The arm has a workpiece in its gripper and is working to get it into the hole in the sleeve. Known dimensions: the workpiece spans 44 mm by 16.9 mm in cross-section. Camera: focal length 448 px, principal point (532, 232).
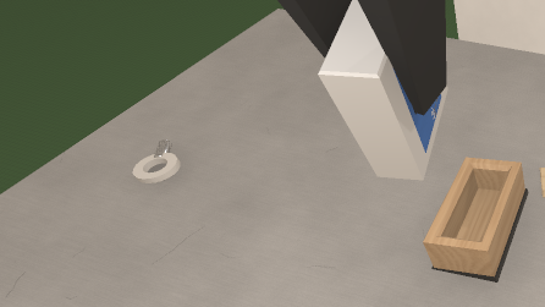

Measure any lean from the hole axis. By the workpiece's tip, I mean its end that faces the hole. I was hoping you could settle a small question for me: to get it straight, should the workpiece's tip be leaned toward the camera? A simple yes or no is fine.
Yes
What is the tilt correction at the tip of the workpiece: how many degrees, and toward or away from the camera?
13.4° toward the camera
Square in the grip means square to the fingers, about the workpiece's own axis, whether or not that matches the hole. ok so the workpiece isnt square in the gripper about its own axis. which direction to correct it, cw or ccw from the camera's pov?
cw
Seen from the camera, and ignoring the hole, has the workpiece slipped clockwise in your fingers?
No
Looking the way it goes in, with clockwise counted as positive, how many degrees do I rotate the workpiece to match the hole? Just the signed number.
+6.4
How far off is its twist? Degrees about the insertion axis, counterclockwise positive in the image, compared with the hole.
+6.4
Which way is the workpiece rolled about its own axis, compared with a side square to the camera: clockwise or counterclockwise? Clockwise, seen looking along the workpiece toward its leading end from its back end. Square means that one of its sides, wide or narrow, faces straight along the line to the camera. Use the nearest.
Clockwise
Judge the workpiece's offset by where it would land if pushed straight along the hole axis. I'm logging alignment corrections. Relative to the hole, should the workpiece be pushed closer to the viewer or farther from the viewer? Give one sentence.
It should be pushed farther from the viewer.
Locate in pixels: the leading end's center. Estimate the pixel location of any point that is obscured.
(415, 131)
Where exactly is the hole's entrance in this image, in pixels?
(475, 198)
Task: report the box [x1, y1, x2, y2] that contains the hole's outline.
[439, 165, 507, 238]
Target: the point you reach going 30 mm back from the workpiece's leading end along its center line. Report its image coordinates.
(390, 69)
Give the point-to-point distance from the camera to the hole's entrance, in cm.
21.2 cm
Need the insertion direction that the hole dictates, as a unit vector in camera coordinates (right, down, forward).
[0.09, 0.65, 0.76]
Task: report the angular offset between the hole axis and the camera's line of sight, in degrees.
46.4°
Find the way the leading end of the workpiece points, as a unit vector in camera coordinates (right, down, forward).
[0.03, 0.46, 0.89]
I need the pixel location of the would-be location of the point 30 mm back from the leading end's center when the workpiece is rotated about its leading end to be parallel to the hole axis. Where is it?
(388, 57)
